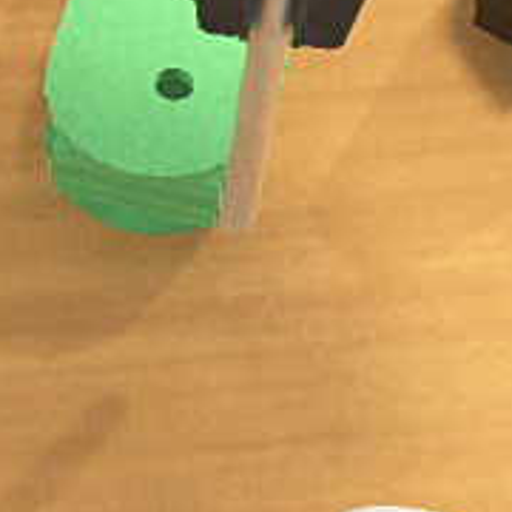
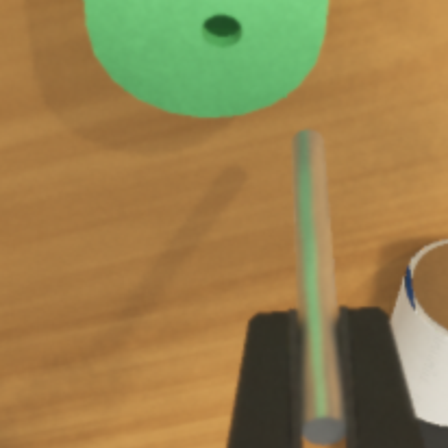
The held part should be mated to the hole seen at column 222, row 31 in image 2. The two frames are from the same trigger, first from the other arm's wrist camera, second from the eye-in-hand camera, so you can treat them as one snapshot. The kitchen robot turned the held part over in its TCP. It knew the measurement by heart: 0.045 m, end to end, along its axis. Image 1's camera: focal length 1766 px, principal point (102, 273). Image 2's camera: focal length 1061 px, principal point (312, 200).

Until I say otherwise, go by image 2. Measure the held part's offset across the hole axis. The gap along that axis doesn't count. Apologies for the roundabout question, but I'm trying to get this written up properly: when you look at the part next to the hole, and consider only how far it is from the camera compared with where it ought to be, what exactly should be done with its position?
Move it closer to the camera
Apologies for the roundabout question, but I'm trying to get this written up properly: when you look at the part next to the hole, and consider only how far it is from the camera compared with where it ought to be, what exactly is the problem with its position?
It's too far from the camera
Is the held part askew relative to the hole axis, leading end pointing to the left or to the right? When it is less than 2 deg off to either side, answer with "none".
none
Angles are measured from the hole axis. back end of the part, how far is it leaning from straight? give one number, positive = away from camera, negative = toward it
-7°
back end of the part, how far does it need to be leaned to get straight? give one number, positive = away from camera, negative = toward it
+7°
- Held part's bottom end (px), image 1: (236, 220)
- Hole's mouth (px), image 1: (174, 84)
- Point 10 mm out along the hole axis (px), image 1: (179, 31)
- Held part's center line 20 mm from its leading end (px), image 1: (257, 99)
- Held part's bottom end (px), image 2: (307, 143)
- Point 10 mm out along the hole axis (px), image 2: (219, 88)
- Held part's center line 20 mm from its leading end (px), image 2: (313, 250)
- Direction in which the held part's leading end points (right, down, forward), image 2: [-0.04, -0.63, 0.78]
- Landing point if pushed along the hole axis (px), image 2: (307, 140)
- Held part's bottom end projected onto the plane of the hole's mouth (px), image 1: (235, 222)
